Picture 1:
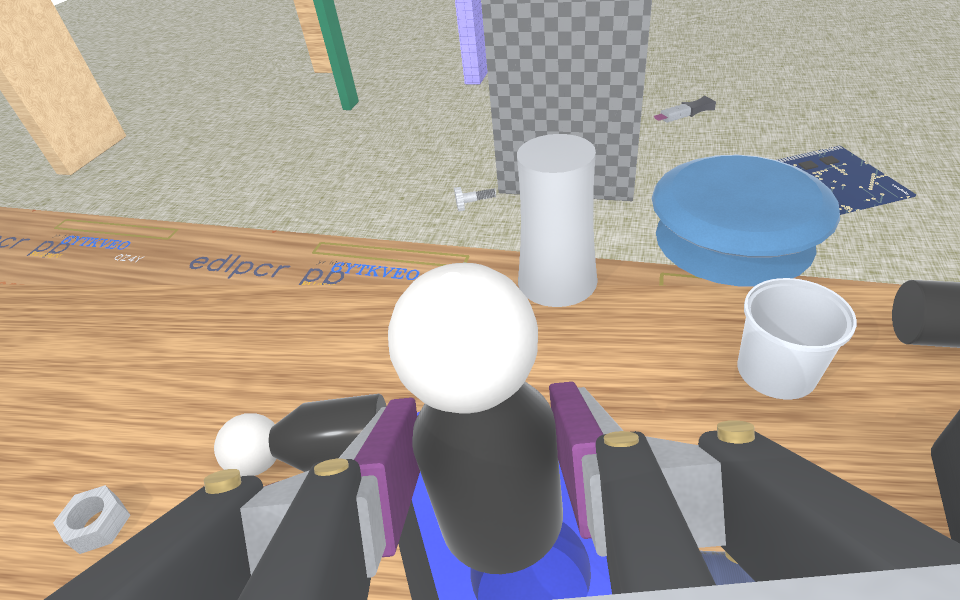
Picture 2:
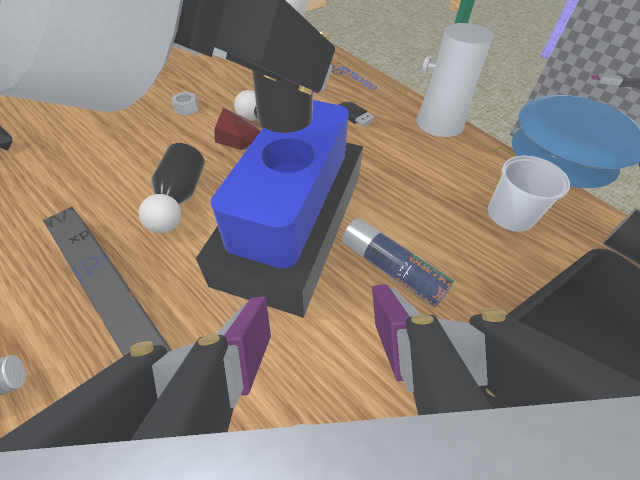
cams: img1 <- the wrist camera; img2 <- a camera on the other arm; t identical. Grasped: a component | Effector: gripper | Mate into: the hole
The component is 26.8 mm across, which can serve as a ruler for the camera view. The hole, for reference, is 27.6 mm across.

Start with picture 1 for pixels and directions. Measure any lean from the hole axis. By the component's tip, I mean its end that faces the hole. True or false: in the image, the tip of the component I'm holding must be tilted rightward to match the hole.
False
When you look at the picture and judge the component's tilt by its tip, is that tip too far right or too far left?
The tip is too far right.
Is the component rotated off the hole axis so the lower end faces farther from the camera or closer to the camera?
Closer
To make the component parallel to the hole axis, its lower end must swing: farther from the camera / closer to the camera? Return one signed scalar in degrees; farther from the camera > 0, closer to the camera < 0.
4
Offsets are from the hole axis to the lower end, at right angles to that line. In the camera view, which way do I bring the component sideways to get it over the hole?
To the right
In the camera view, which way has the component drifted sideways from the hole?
To the left
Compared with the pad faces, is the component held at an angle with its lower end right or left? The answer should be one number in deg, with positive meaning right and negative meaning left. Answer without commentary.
2
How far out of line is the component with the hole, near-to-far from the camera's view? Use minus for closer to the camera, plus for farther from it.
+5.6 mm
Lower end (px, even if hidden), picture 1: [501, 513]
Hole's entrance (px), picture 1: [529, 568]
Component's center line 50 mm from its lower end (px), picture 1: [466, 349]
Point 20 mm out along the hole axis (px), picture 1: [525, 527]
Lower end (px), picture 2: [285, 118]
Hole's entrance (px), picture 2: [288, 154]
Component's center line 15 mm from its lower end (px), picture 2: [283, 88]
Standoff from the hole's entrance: 16.1 mm
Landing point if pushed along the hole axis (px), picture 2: [287, 145]
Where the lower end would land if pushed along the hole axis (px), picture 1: [506, 546]
